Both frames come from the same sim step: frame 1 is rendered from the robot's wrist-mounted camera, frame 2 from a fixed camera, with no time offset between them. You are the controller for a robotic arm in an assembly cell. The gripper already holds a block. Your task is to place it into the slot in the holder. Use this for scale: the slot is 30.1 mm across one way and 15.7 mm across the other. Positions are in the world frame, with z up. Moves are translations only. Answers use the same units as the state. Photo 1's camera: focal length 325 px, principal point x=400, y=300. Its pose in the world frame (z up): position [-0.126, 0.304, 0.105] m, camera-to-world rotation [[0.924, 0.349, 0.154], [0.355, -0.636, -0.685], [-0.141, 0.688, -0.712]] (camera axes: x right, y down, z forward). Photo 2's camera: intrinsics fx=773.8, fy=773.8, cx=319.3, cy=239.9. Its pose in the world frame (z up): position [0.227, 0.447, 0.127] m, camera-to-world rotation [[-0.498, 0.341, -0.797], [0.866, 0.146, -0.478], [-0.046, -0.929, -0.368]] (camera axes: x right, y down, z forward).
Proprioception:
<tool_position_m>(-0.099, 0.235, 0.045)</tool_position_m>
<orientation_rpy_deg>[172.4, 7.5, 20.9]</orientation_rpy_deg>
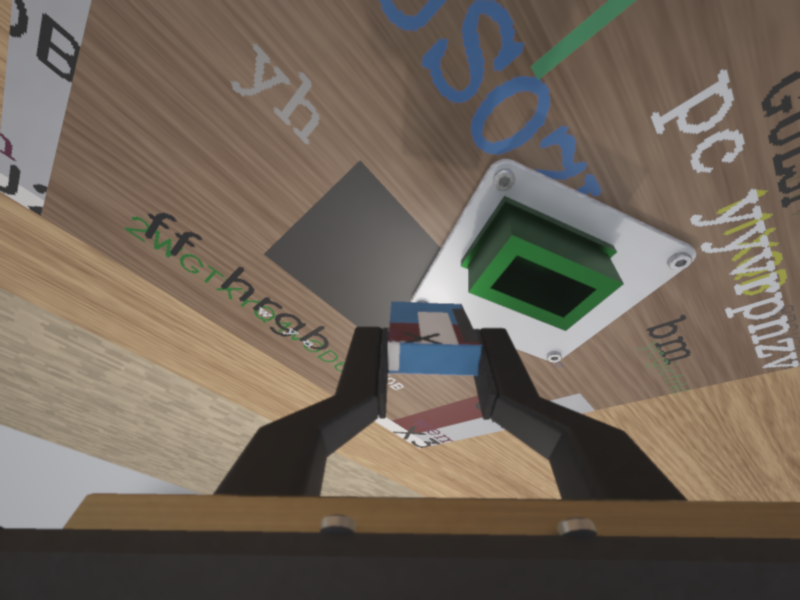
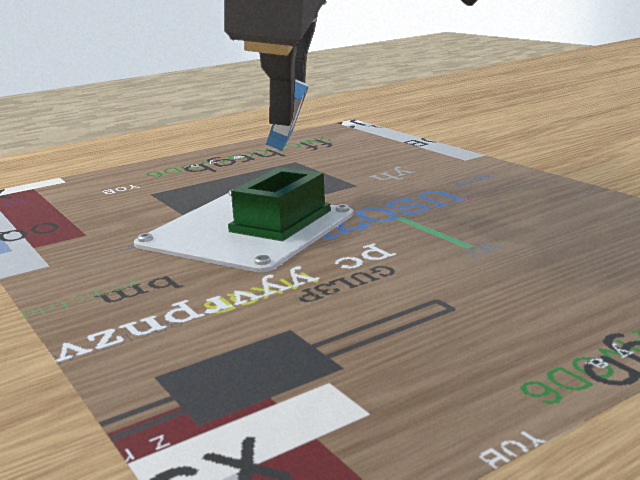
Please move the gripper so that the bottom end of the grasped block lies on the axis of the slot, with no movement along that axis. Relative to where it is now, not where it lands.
(0.033, 0.020, 0.000)
